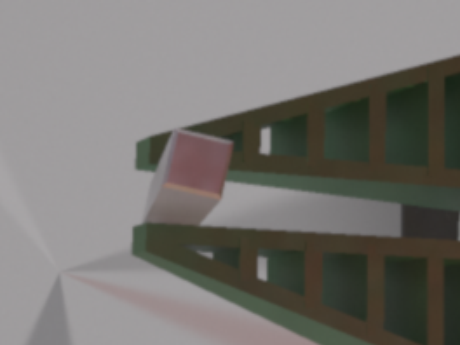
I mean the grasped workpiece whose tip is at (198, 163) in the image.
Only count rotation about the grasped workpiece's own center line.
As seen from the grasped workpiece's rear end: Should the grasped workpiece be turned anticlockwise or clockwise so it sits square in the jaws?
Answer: Clockwise
